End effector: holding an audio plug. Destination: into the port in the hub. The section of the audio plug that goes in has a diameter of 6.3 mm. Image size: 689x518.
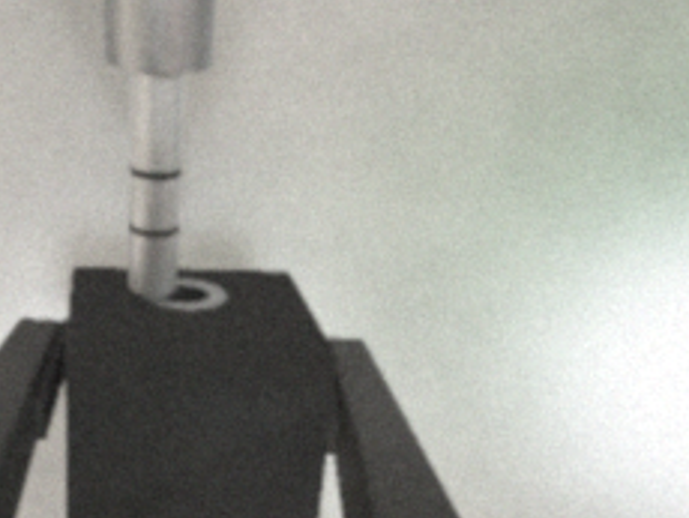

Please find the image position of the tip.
[152, 291]
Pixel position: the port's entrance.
[184, 294]
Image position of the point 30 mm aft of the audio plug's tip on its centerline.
[158, 61]
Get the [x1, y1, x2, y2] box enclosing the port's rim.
[157, 285, 210, 303]
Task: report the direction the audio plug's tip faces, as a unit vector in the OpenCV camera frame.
[-0.09, 0.87, 0.48]
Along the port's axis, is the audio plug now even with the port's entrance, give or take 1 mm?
yes
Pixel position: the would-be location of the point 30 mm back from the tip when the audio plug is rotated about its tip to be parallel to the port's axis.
[159, 57]
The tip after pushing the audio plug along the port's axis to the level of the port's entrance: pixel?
[152, 294]
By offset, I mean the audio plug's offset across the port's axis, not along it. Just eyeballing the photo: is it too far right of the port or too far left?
It's too far left.
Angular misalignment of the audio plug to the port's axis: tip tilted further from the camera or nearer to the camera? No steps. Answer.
further
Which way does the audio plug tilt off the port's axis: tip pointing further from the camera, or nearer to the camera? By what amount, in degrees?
further, 6°
